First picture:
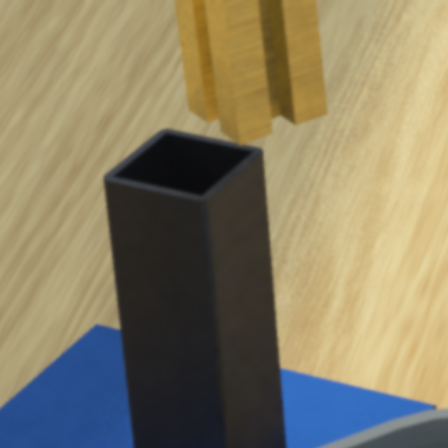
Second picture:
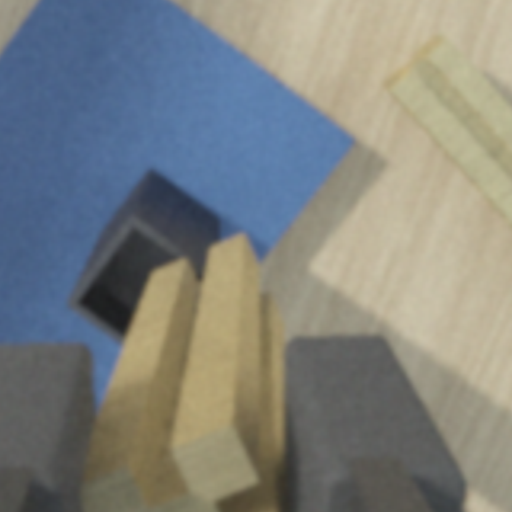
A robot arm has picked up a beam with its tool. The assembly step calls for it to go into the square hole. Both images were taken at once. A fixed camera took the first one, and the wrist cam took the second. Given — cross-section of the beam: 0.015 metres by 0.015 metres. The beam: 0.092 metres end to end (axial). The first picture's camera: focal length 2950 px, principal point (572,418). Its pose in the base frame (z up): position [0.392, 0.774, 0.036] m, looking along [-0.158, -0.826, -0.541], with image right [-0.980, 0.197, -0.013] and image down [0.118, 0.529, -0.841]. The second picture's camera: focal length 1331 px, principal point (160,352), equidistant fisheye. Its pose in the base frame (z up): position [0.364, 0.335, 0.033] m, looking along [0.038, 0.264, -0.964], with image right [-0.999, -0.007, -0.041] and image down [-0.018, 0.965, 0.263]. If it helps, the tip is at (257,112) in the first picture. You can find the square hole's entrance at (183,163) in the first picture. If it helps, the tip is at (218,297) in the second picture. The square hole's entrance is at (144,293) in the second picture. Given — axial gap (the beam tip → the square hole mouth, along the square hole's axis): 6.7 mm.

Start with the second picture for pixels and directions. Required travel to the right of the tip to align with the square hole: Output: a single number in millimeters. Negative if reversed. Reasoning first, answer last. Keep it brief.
Tip at (218,297), square hole at (144,293)
Gap along the axis ≈ 6.7 mm
Pushed straight in, it lands at (218,287)
Its miss has a component of 74.8 px to the right
Scale that way ≈ 6.42 px/mm
Offset = 74.8 / 6.42 = 11.7 mm
So: -11.7

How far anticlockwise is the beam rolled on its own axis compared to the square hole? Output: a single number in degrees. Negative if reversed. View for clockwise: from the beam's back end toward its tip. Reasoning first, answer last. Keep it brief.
Across its tip, its midline runs from (173,316) to (264,278)
Matched to the square hole, that would run from (189,335) to (249,258)
So it's rolled about 29° clockwise
So: -29

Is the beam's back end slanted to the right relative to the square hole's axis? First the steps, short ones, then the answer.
Tip at (218,297)
50 mm back along its center line: (205,392)
If it were straight, that would be at (219,395)
The difference has a component of 13.8 px to the left
At about 8.74 px/mm, that's 13.8 / 8.74 = 1.6 mm
Its back end leans asin(1.6 / 50) = 2° that way, so its tip points to the right
So: No

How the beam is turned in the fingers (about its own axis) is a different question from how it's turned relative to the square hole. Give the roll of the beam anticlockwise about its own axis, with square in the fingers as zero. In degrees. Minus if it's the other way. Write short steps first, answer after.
Across its tip, its midline runs from (173,316) to (264,278)
Square in the fingers, that would run from (169,298) to (268,296)
So it's rolled about 22° anticlockwise
So: 22
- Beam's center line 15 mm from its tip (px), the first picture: (247,19)
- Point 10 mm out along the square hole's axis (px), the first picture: (177,103)
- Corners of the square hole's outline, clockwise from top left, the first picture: (112,176), (166,132), (254,151), (201,196)
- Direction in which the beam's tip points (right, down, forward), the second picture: [0.07, -0.26, 0.96]
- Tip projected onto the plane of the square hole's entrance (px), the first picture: (261,152)

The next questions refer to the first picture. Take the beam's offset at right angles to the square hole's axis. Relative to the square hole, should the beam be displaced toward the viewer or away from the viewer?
Toward the viewer

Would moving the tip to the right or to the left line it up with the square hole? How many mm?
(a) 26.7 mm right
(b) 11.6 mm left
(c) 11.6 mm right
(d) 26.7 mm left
b

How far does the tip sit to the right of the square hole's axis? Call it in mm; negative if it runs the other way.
11.6
